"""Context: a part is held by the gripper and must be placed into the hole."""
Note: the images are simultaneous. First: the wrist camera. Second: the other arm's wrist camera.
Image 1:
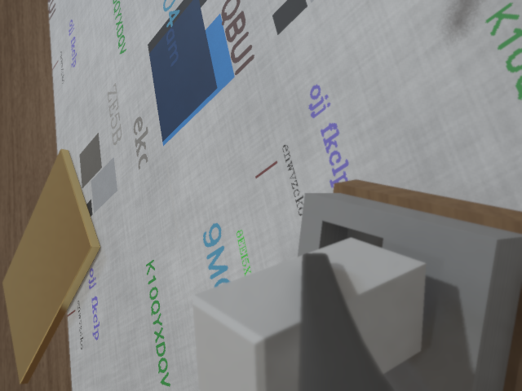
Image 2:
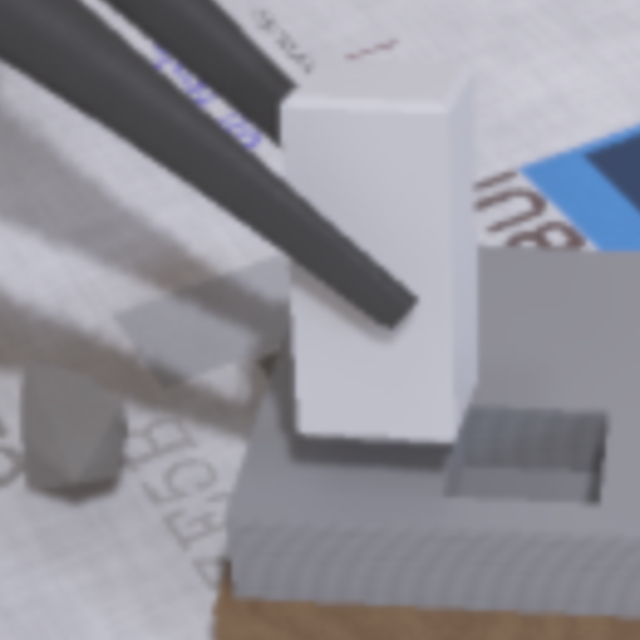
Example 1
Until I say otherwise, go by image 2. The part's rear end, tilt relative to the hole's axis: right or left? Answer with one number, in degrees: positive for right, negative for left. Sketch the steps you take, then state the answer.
Tip at x=391, y=411
30 mm back along its center line: x=384, y=217
If it were straight, that would be at x=380, y=236
The difference has a component of 4.2 px right
At about 7.2 px/mm, that's 4.2 / 7.2 = 0.6 mm
Its rear end leans asin(0.6 / 30) = 1° that way, so its tip points left
So: 1
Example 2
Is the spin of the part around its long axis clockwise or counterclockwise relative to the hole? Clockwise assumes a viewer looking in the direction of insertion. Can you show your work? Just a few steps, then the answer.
Across its tip, its midline runs from x=324, y=407 to x=459, y=415
Matched to the hole, that would run from x=323, y=408 to x=459, y=414
So it's rolled about 2° clockwise
So: Clockwise
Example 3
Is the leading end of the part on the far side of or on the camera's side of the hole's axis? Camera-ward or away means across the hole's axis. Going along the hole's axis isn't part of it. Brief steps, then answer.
Image 2: tip at x=391, y=411, hole at x=528, y=453
Image 1: tip at x=387, y=290, hole at x=346, y=268
Let g be the gap along the axis, d the offset away from image 2's camera, and s the offset to the right in image 2
s ≈ -20.1 mm
In image 2 it looks 6.4 mm out along the axis: 0.8 g + 0.6 d + 0.03 s = 6.4
In image 1 it looks 6.8 mm across the axis (down is positive): 0.97 d - 0.23 s = 6.8
Solving: g = 7.1 mm, d = 2.2 mm
So: Far side
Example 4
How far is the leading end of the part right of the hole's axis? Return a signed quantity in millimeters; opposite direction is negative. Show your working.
Tip at x=391, y=411, hole at x=528, y=453
Gap along the axis ≈ 7.0 mm
Pushed straight in, it lands at x=393, y=449
Its miss has a component of 134.1 px left
Scale that way ≈ 6.68 px/mm
Offset = 134.1 / 6.68 = 20.1 mm
So: -20.1
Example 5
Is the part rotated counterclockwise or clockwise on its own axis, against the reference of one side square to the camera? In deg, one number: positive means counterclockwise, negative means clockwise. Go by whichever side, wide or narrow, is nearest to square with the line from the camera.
-11
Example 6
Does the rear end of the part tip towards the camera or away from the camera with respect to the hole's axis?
Away
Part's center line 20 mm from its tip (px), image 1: x=331, y=317
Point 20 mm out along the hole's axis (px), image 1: x=294, y=274
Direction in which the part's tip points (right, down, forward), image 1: [0.77, -0.20, 0.60]
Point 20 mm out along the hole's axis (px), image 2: x=526, y=342
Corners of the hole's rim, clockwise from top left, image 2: x=460, y=405, x=609, y=412, x=600, y=504, x=442, y=496
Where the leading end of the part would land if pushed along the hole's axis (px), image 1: x=404, y=287
